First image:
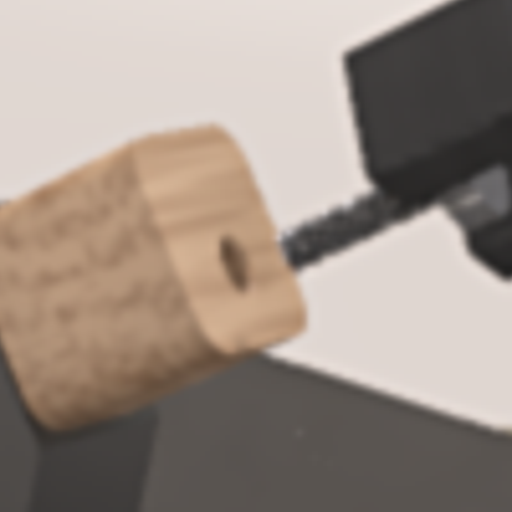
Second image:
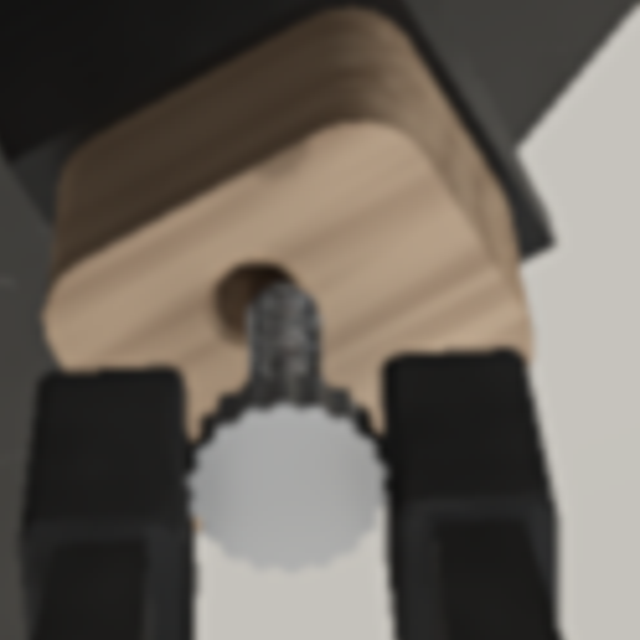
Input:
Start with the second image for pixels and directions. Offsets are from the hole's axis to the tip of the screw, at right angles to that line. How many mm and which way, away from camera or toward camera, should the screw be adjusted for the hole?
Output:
2 mm away from the camera.
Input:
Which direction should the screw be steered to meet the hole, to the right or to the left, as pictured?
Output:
It should be steered to the left.
